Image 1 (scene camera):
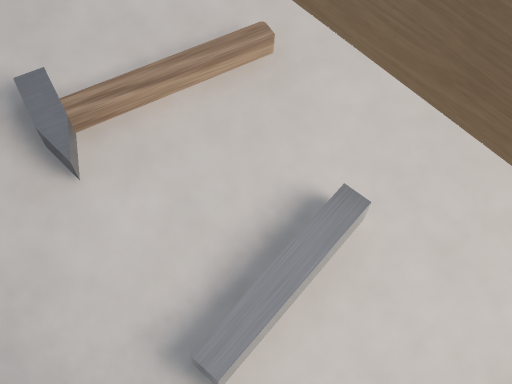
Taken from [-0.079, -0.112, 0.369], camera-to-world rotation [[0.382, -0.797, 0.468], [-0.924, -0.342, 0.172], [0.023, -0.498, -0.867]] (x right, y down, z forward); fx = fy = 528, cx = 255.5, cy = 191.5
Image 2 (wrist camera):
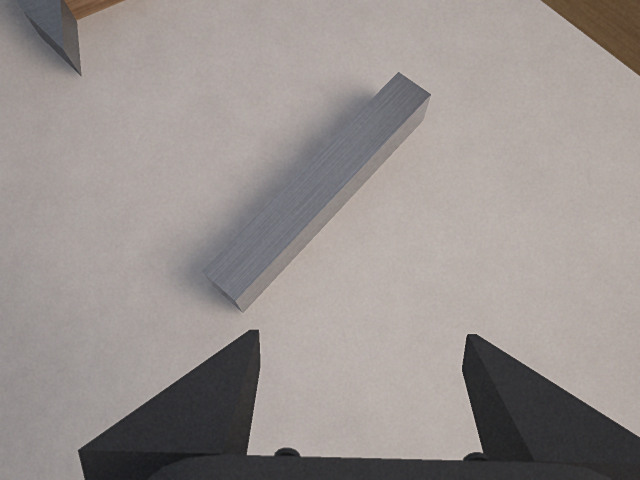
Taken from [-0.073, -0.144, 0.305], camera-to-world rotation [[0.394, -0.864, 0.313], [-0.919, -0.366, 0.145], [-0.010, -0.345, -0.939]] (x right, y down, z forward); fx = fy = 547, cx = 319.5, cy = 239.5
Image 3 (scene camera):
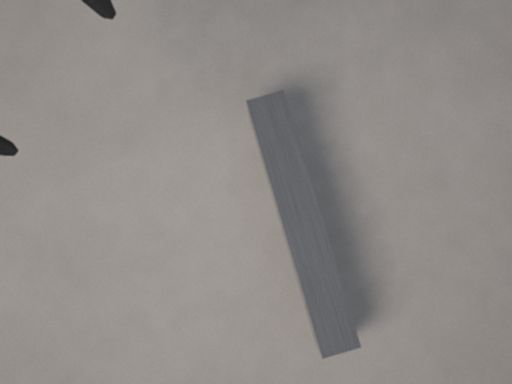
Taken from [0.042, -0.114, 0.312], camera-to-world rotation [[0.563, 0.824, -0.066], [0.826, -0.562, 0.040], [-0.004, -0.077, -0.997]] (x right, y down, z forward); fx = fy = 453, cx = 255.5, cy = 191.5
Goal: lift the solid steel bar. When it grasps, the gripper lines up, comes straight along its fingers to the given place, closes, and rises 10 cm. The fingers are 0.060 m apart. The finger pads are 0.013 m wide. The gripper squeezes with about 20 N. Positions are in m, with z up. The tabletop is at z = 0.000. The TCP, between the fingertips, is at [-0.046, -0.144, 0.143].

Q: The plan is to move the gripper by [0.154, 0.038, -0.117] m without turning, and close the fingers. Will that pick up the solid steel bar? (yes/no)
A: no
